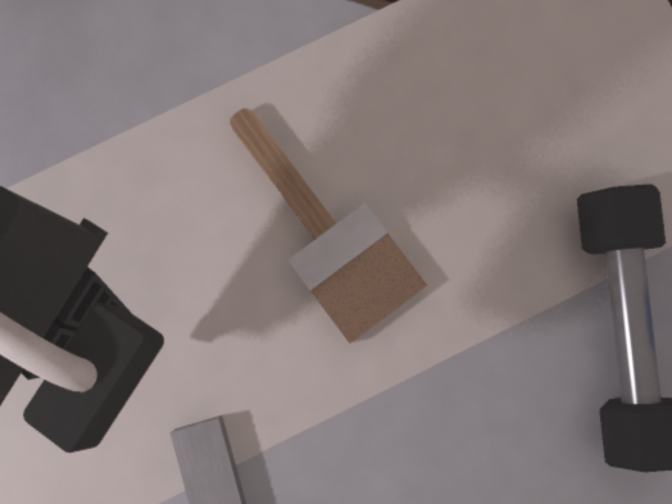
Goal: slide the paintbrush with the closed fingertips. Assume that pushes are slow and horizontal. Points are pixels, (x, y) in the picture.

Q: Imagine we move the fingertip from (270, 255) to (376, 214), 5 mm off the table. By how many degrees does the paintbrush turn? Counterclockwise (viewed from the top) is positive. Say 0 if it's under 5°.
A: -30
